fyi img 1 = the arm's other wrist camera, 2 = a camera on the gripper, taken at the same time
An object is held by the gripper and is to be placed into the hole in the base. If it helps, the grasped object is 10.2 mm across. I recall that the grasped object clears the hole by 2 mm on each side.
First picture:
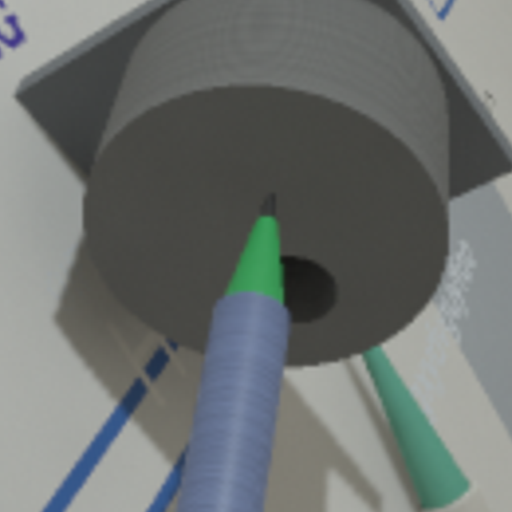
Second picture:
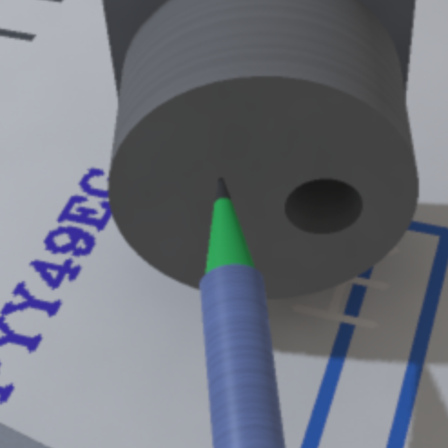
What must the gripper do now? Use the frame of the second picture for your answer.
Swing the object's tail end 5° to the left and 4° toward the viewer, pivoting on its leading end. Move the object 18 mm to the right and 9 mm away from the viewer. Then guide it straight in.
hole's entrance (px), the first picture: [292, 290]
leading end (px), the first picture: [271, 195]
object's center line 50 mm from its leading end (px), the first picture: [222, 496]
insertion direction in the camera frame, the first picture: [0.17, -0.65, 0.74]
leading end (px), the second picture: [220, 179]
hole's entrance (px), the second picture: [323, 207]
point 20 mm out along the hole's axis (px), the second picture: [329, 292]
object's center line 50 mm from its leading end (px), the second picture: [248, 438]
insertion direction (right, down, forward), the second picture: [-0.02, -0.73, 0.68]
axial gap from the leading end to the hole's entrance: 2 mm
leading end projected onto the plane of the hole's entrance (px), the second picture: [221, 173]
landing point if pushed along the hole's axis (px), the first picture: [272, 188]
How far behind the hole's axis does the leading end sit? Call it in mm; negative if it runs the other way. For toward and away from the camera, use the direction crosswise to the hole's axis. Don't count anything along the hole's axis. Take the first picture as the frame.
-19
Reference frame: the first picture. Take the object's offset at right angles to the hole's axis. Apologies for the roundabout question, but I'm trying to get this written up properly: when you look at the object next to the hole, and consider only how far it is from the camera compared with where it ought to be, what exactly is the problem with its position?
It's too close to the camera
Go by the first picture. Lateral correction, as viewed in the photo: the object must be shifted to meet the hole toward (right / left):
Right
